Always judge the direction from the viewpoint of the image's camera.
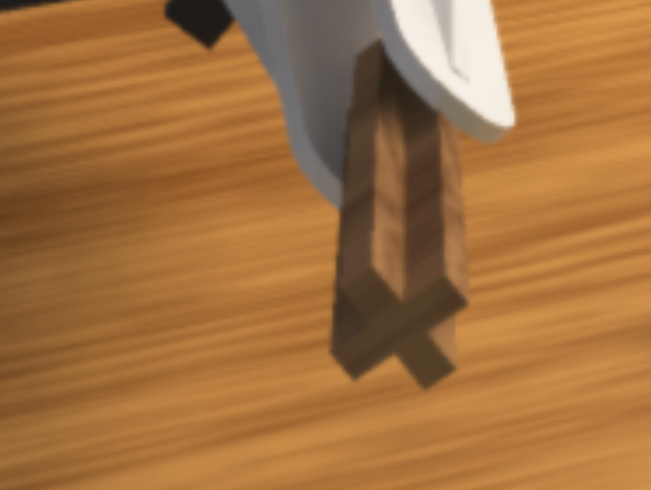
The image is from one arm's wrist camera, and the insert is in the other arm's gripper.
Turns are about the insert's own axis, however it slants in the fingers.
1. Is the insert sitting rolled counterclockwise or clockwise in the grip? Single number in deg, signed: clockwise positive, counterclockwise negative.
+12

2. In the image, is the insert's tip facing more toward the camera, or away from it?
toward

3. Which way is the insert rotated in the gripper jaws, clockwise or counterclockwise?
clockwise
